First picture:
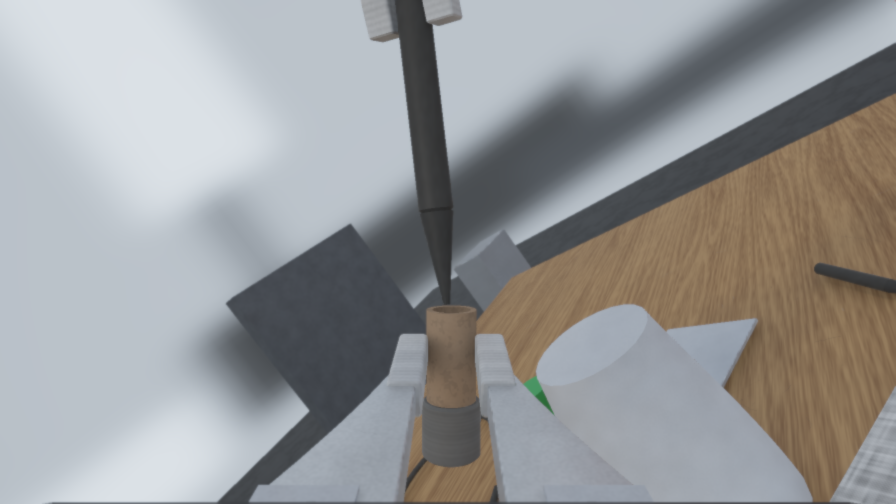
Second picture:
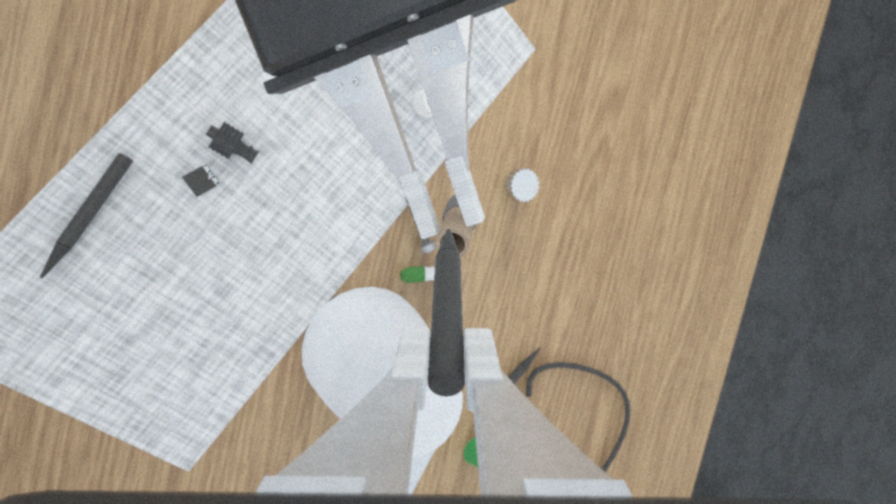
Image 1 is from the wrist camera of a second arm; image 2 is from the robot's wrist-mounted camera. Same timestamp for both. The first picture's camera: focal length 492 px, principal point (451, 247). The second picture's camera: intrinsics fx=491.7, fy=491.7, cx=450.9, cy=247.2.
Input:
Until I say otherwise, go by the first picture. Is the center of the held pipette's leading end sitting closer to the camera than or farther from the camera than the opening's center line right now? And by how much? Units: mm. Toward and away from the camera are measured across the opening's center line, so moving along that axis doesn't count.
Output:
Closer, 8.3 mm
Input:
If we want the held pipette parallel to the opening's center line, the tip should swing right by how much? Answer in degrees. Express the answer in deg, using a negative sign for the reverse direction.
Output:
-6
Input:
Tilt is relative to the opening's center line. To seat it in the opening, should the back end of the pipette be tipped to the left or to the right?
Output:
right
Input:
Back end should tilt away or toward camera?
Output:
toward
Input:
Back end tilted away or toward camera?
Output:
away
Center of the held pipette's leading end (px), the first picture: (446, 304)
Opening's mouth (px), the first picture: (451, 309)
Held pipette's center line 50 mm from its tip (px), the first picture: (428, 140)
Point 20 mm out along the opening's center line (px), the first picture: (451, 247)
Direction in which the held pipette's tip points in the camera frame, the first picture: [0.11, 0.99, -0.01]
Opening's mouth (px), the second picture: (452, 244)
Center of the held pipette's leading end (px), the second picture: (448, 230)
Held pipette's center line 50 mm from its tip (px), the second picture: (447, 286)
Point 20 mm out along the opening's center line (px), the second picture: (446, 263)
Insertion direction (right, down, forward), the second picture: [0.13, -0.43, 0.89]
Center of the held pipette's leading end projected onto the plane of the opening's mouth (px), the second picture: (449, 228)
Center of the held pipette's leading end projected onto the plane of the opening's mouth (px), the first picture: (446, 314)
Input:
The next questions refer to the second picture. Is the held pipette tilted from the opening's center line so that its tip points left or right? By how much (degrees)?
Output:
Left, 7 deg
